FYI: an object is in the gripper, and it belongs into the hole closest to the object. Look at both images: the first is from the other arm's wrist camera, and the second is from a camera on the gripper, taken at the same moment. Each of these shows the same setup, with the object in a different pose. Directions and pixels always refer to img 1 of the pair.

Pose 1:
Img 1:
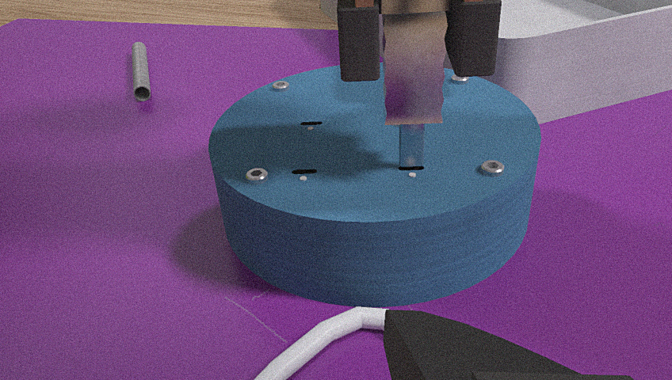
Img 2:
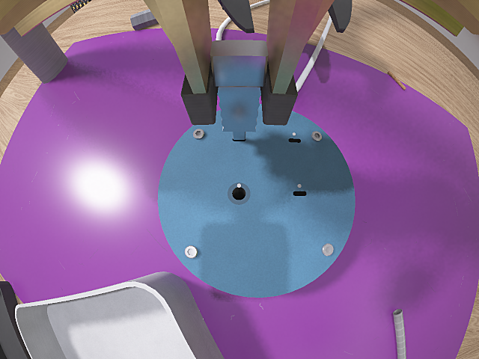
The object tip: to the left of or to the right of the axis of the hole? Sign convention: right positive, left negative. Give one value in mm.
0.0
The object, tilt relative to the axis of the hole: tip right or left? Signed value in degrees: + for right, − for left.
0
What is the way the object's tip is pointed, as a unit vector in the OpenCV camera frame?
[0.06, 0.83, 0.56]
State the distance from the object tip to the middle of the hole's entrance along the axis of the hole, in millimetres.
1.2

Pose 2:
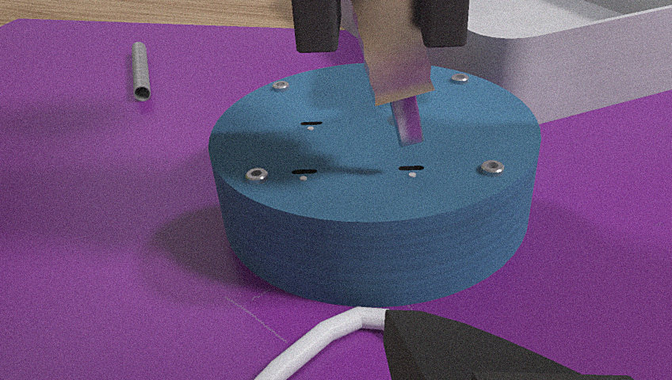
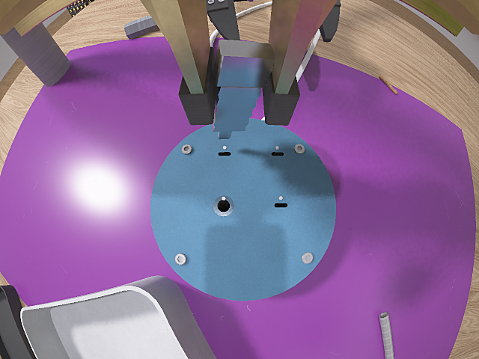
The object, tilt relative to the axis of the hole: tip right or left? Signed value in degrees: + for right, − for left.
11
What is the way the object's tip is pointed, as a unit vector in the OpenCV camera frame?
[0.24, 0.81, 0.53]
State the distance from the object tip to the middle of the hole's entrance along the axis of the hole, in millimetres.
11.3
